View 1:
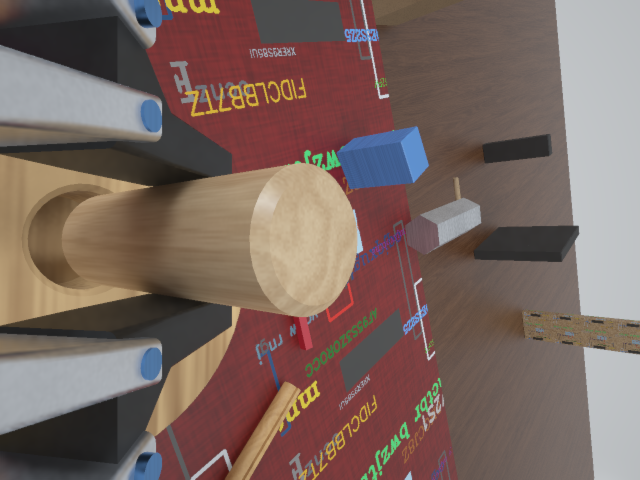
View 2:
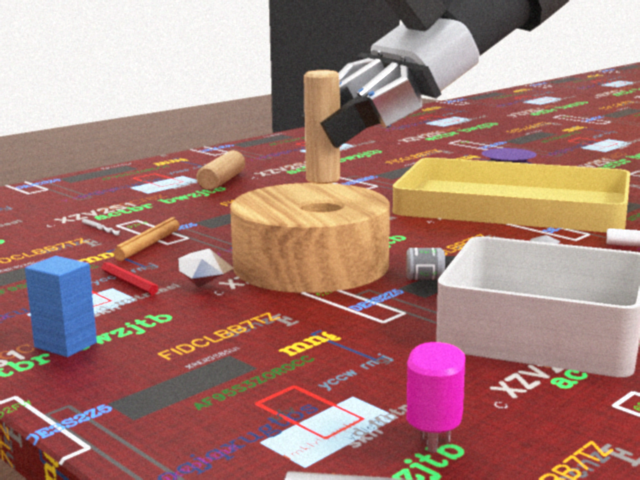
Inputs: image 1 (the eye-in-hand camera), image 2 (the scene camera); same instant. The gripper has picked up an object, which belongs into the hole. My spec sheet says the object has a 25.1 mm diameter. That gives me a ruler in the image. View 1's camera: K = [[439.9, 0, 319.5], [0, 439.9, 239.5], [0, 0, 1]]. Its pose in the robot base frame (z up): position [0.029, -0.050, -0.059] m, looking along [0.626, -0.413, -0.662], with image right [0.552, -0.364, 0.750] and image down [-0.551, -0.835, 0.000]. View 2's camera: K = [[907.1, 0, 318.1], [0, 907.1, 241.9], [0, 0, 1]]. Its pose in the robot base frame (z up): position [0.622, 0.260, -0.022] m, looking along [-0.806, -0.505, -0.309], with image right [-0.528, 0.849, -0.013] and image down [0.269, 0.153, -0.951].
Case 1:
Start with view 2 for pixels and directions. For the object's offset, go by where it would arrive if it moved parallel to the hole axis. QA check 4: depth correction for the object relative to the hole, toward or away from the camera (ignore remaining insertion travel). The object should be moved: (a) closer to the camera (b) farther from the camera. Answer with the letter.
a
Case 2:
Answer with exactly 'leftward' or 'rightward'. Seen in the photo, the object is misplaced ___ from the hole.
rightward
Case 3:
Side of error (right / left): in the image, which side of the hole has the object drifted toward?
Right
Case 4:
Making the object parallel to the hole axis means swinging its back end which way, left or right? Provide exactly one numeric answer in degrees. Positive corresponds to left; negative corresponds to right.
0
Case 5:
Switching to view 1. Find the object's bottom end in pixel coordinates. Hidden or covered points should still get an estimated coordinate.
[108, 240]
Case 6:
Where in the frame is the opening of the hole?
[87, 240]
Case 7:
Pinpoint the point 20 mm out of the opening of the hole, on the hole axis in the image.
[115, 240]
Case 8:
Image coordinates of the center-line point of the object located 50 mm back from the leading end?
[214, 240]
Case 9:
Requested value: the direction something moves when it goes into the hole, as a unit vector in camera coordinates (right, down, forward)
[-0.75, 0.00, 0.66]
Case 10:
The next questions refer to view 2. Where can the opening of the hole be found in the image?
[321, 205]
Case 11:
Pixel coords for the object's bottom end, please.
[323, 180]
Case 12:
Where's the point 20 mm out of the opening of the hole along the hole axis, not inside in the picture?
[321, 179]
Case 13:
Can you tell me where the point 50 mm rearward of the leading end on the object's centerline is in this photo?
[322, 112]
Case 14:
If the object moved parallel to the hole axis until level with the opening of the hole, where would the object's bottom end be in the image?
[323, 205]
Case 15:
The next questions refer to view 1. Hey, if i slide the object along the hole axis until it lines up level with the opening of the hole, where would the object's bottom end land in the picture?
[81, 240]
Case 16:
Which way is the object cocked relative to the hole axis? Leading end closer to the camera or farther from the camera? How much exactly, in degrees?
0°
